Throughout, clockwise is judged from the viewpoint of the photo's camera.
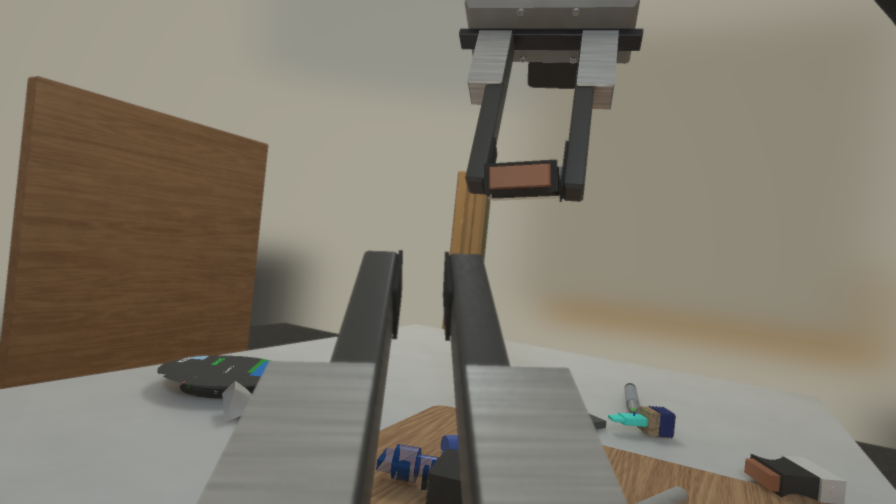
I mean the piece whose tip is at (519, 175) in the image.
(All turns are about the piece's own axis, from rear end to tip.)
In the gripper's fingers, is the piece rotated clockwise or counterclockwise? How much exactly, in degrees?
7° counterclockwise
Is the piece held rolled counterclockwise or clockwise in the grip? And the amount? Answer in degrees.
7° counterclockwise
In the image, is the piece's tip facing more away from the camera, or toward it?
Toward
